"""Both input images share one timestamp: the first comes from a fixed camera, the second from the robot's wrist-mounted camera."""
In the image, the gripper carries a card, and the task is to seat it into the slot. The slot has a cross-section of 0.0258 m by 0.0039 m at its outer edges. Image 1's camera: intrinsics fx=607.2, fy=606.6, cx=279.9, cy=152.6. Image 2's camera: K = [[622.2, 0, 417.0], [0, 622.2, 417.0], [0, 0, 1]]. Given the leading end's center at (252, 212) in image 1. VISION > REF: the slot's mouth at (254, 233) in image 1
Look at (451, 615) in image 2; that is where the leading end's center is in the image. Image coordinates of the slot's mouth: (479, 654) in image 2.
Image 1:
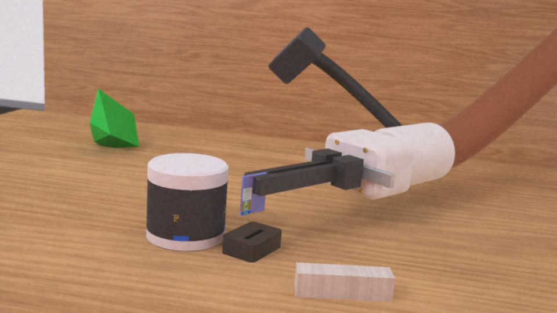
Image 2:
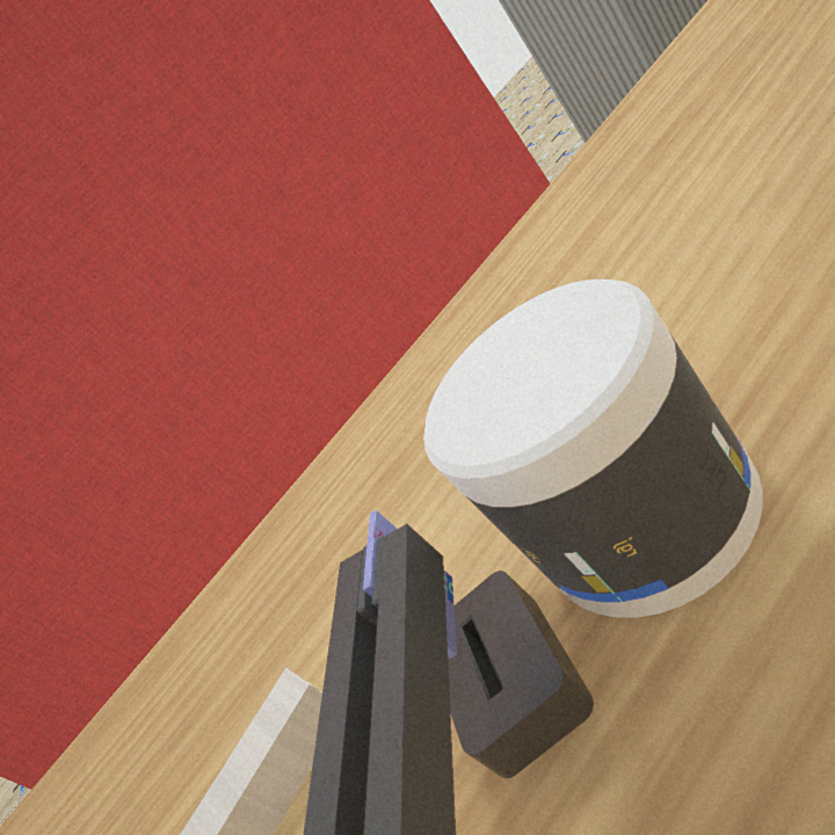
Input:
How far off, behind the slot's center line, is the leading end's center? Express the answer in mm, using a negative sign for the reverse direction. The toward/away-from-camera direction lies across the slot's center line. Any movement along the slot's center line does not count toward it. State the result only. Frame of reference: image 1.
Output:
2.1
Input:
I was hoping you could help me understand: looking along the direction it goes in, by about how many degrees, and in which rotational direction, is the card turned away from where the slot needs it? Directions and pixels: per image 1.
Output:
16.7° clockwise
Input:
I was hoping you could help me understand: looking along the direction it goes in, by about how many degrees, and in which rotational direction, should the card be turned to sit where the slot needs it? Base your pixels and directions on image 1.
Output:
16.7° counterclockwise
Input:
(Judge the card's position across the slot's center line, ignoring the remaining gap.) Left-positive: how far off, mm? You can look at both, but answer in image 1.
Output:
2.9 mm
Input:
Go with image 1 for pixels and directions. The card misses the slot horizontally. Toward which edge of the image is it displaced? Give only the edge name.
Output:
left
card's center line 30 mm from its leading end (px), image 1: (254, 176)
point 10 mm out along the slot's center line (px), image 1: (255, 222)
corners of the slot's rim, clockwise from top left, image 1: (243, 237), (261, 228), (265, 229), (247, 239)
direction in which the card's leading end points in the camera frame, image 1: [-0.07, 0.97, 0.24]
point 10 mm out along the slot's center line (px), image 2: (457, 636)
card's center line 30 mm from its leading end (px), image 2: (375, 551)
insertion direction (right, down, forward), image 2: [0.63, 0.64, 0.44]
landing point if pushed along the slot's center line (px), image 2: (489, 647)
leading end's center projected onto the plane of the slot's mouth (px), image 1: (250, 232)
